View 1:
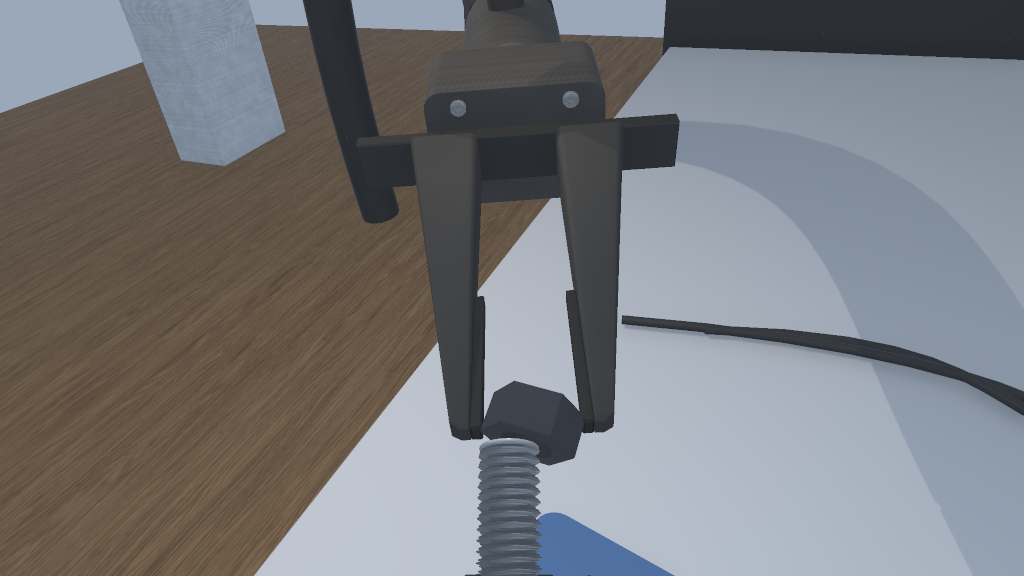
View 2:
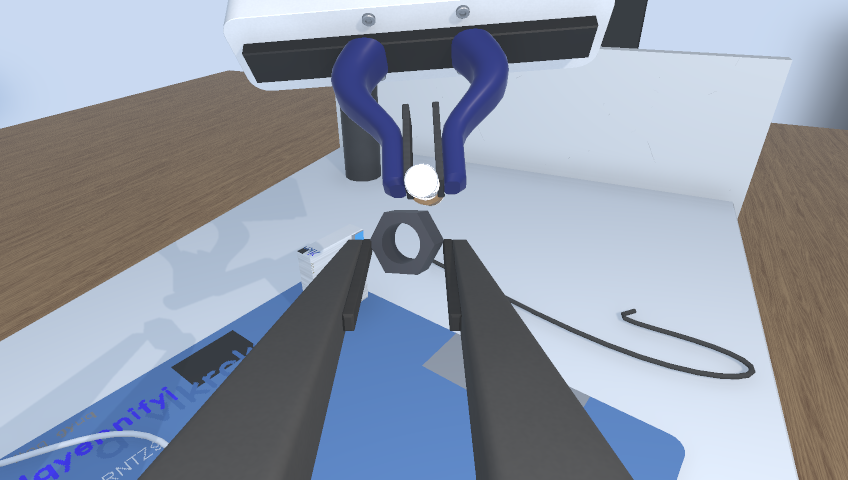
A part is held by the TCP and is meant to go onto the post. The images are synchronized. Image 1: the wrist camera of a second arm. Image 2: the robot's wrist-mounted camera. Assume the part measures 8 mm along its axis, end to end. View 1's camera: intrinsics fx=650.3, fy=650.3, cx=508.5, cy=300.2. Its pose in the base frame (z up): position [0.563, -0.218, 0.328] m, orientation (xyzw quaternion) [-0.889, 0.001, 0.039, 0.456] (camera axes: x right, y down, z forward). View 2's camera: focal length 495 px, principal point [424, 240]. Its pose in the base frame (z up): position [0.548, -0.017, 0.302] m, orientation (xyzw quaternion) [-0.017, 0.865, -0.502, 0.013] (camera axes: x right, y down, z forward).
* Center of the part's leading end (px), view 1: [526, 445]
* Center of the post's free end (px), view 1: [509, 446]
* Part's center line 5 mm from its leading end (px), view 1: [533, 421]
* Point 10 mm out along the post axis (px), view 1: [509, 387]
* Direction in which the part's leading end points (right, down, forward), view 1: [-0.31, 0.81, -0.50]
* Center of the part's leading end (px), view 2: [412, 239]
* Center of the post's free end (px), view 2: [421, 180]
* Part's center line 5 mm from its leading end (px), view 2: [405, 241]
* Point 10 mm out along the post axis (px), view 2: [419, 178]
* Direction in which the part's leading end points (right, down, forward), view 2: [0.34, -0.13, 0.93]
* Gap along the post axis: 4.7 mm
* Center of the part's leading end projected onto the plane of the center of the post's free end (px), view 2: [413, 238]
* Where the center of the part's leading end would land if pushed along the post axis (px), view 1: [526, 470]
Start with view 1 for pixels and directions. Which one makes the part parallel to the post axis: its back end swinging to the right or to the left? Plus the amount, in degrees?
Left, 18°
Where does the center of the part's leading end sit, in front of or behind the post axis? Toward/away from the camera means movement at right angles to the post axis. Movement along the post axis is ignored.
Behind
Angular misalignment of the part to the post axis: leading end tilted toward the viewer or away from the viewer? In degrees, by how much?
Toward, 4°
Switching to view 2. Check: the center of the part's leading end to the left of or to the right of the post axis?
Left
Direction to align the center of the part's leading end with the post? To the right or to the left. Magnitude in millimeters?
Right, 2.1 mm
